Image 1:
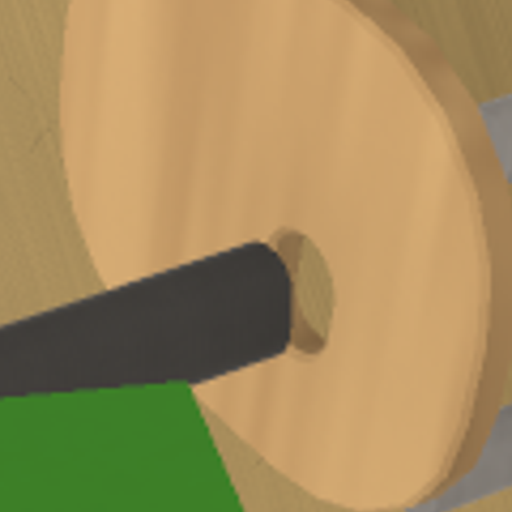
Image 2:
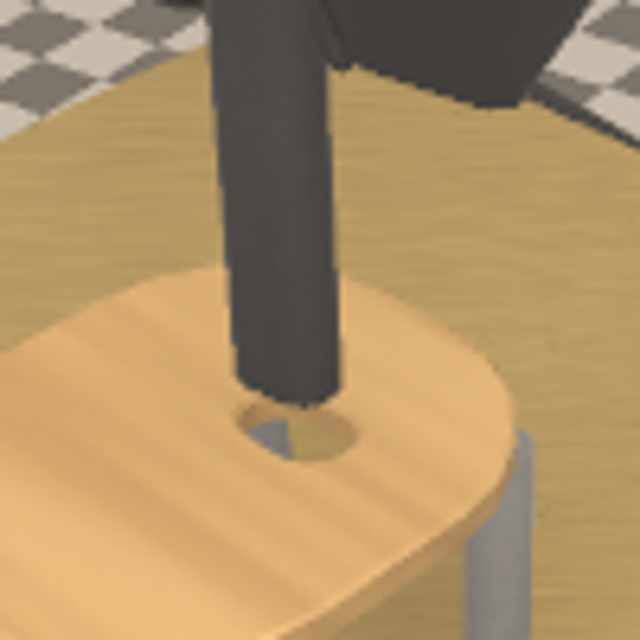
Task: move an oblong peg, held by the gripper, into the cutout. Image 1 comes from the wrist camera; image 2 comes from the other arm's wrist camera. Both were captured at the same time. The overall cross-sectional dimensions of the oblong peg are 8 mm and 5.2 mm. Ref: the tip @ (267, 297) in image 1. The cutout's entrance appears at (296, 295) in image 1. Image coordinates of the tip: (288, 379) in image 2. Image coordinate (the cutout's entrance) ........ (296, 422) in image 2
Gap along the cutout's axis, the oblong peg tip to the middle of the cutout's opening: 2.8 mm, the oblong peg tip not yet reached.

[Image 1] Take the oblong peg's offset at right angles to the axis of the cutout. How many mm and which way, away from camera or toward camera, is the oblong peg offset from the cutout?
1.1 mm toward the camera.
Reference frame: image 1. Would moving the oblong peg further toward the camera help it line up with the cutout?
No
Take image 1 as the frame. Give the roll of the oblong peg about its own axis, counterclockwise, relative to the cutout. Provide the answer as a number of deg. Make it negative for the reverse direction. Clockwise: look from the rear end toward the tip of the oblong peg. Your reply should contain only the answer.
9
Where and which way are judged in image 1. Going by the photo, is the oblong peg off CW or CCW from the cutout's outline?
It's off 9° CCW.
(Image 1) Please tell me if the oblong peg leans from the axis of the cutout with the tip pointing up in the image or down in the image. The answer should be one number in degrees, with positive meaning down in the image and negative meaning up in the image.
0
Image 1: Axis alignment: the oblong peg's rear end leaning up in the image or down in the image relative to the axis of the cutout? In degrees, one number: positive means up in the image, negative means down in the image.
0
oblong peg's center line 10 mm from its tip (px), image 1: (138, 342)
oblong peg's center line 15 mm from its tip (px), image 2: (276, 193)
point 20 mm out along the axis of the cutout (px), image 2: (281, 173)
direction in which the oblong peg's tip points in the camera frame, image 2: [0.02, 0.78, 0.62]
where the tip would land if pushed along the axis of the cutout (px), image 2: (290, 412)
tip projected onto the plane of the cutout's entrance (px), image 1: (302, 285)
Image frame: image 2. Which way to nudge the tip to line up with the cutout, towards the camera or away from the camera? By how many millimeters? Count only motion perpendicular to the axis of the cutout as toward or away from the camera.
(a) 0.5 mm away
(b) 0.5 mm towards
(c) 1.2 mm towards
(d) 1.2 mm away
c
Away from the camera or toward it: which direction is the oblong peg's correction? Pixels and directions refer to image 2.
Toward the camera.
